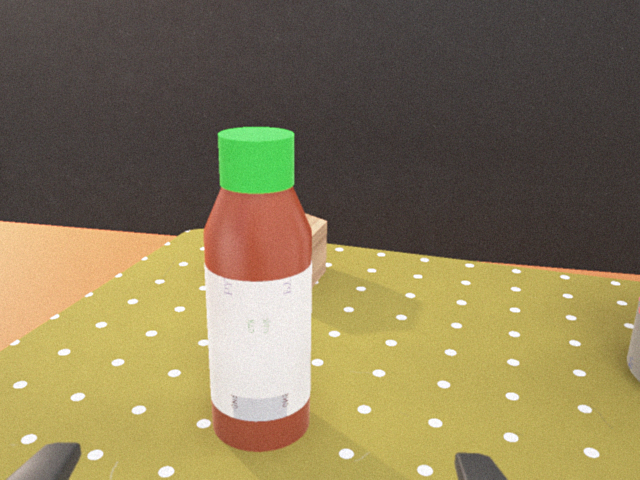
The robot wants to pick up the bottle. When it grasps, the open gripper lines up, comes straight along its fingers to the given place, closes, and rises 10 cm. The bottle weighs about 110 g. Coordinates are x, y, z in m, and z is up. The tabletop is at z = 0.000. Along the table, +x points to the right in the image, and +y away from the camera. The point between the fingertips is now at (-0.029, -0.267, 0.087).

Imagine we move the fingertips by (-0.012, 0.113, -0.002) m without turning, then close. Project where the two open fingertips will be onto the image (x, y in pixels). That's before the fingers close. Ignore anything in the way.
(156, 252) and (359, 257)

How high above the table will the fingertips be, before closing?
0.085 m

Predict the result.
A finger catches its edge, and pushes it aside.

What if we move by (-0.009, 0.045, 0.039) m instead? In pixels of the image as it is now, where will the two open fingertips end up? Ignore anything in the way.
(91, 198) and (396, 205)

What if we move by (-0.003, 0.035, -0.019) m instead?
(126, 424) and (412, 431)

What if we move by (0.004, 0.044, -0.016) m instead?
(160, 392) and (433, 398)
